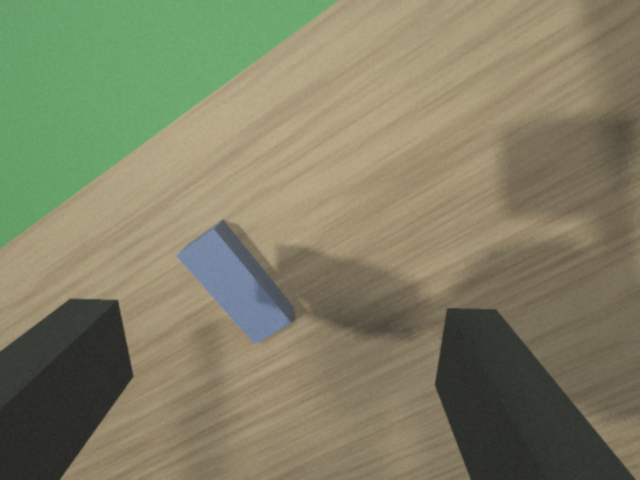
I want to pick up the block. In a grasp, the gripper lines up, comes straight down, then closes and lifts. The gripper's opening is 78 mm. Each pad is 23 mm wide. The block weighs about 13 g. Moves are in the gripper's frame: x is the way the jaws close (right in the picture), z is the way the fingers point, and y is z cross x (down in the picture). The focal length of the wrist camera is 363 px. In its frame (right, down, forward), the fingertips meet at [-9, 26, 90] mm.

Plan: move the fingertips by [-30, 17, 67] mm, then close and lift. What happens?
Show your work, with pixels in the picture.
Open fingertips: [144, 277] and [322, 281]
Their height above the table: 6 mm
Way in: clear.
The fingers overlap it by 7 mm from their tips.
Width at the pads: 30 mm
Once gripped, the pads press on it head-on.
Weight: about 13 g
Center of mass: [239, 283], 2 mm horizontally from the middle of where it's gripped
The pads can hold that.
Answer: It's held firmly, and lifts cleanly.
